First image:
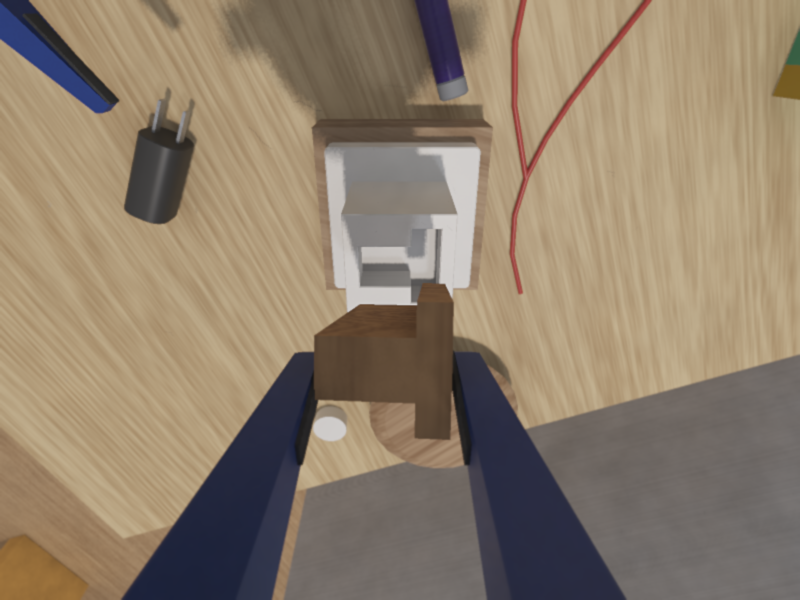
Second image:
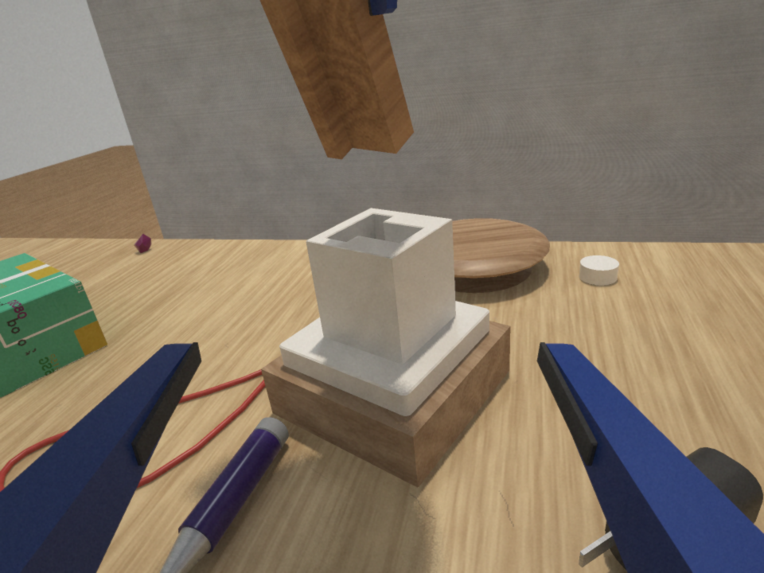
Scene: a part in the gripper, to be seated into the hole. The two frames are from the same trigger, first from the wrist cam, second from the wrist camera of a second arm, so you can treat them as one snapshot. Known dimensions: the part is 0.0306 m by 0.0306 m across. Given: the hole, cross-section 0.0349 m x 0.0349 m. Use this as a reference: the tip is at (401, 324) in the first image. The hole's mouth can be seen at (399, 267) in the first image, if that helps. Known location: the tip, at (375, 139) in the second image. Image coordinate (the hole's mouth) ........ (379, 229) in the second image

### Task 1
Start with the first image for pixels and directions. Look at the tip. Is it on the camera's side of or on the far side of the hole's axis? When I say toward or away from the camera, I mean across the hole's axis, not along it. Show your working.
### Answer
The first image: tip at (401, 324), hole at (399, 267)
The second image: tip at (375, 139), hole at (379, 229)
Let g be the gap along the axis, d the offset away from the first image's camera, and s the offset to the right in the first image
s ≈ 0.9 mm
In the first image it looks 20.7 mm out along the axis: 0.43 g + 0.91 d = 20.7
In the second image it looks 38.0 mm out along the axis: 0.94 g + 0.27 d + 0.22 s = 38.0
Solving: g = 39.0 mm, d = 4.3 mm
So: far side
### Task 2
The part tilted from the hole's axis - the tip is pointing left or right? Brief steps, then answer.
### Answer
Tip at (401, 324)
50 mm back along its center line: (388, 355)
If it were straight, that would be at (402, 425)
The difference has a component of 13.1 px left
At about 3.85 px/mm, that's 13.1 / 3.85 = 3.4 mm
Its rear end leans asin(3.4 / 50) = 4° that way, so its tip points right
So: right
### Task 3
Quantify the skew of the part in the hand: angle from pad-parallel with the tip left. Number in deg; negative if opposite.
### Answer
-4
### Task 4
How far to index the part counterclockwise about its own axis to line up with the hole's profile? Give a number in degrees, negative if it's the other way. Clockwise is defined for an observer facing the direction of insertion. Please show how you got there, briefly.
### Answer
Across its tip, its midline runs from (359, 323) to (444, 326)
Matched to the hole, that would run from (359, 323) to (444, 326)
So it's rolled about 0°
So: 0
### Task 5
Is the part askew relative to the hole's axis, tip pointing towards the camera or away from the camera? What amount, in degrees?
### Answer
away, 24°
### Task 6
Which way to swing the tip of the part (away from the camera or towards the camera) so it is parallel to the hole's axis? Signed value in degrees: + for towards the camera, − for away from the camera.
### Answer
24
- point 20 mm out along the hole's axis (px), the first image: (399, 289)
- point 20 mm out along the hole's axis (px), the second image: (375, 186)
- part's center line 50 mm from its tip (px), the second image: (334, 17)
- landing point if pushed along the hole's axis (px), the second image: (384, 225)
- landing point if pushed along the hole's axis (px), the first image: (401, 277)
